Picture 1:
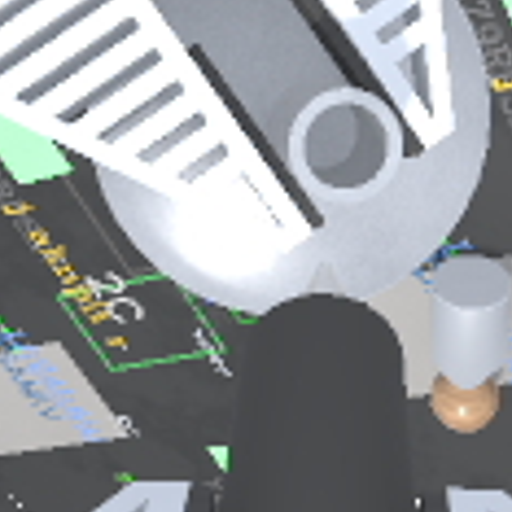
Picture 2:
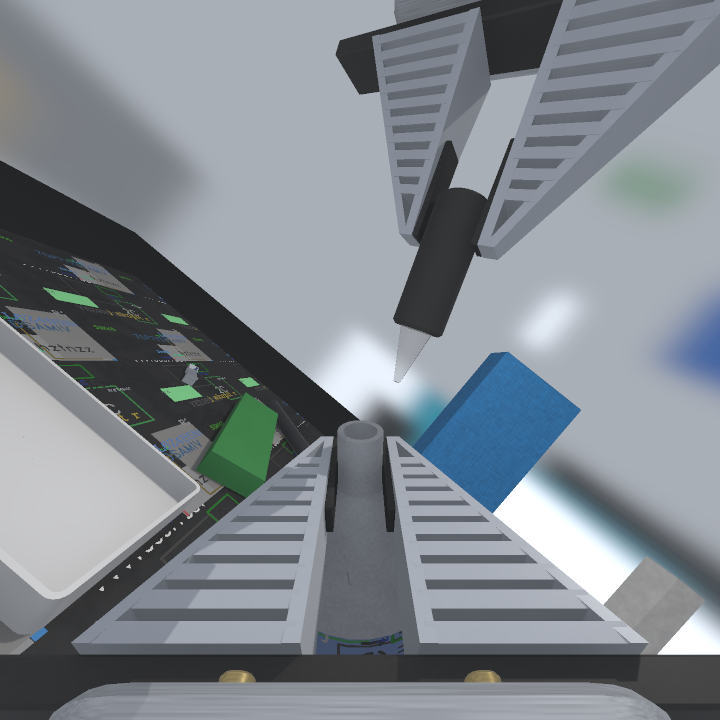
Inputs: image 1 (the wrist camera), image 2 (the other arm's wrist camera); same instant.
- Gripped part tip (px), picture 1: (324, 272)
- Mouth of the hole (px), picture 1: (346, 146)
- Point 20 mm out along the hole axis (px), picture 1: (383, 167)
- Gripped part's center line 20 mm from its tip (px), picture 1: (321, 368)
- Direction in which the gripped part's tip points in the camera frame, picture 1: [0.00, -0.39, 0.92]
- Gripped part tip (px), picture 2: (396, 381)
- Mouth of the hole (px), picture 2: (360, 430)
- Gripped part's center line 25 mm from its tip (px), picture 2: (423, 310)
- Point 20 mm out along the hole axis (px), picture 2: (361, 371)
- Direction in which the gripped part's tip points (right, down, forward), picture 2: [-0.33, 0.93, 0.12]
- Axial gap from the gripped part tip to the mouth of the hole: 14.1 mm
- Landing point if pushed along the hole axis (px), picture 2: (394, 420)
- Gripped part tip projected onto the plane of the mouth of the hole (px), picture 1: (303, 248)
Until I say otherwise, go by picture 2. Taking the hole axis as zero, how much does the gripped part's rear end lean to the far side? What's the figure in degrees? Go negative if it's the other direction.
9
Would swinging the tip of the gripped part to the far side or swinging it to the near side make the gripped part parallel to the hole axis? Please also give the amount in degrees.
9° to the far side
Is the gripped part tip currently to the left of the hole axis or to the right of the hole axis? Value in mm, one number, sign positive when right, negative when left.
11.2
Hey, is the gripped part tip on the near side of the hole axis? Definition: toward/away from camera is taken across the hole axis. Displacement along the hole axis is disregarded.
No
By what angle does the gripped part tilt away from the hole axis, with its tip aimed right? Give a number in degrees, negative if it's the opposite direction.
-18
